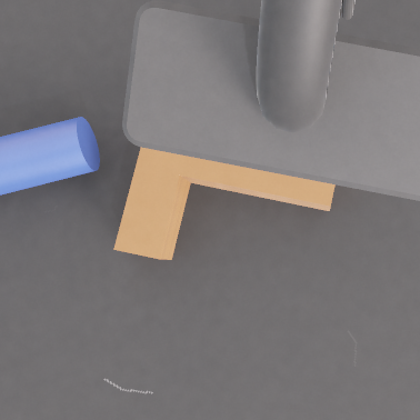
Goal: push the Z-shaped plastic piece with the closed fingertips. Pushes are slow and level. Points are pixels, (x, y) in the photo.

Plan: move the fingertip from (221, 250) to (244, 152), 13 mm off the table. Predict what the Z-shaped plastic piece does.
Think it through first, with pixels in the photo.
In the photo, it goes mostly up.
The center of mass is at (241, 168).
The push's line passes through the center of mass.
Pushing up, through the center of mass, slides it with almost no turn.
Answer: It slides along with almost no turn.
